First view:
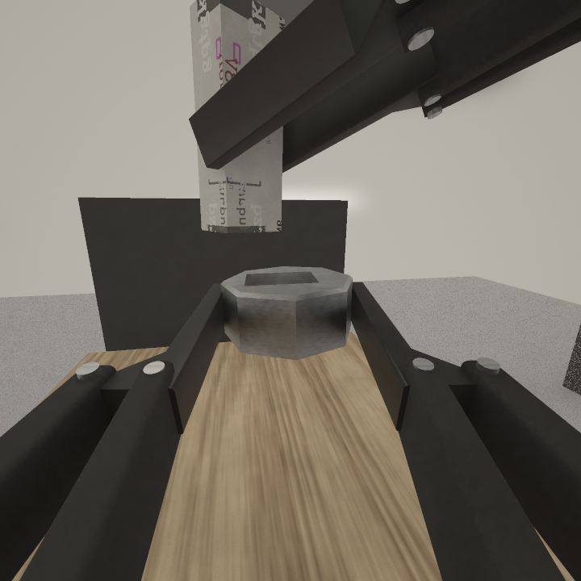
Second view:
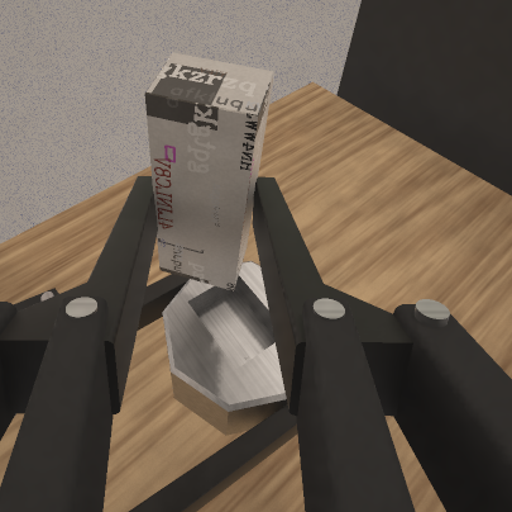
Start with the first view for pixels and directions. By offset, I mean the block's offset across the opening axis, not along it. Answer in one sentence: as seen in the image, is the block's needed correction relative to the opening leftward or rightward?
Its needed correction is rightward.
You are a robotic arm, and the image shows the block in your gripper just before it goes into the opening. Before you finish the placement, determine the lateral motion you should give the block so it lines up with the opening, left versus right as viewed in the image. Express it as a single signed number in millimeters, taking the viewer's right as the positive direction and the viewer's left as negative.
+13 mm
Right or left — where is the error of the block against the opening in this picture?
Left
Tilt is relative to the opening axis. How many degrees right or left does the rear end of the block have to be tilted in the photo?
2.8° left.
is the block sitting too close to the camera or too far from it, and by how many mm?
too close to the camera, 4 mm
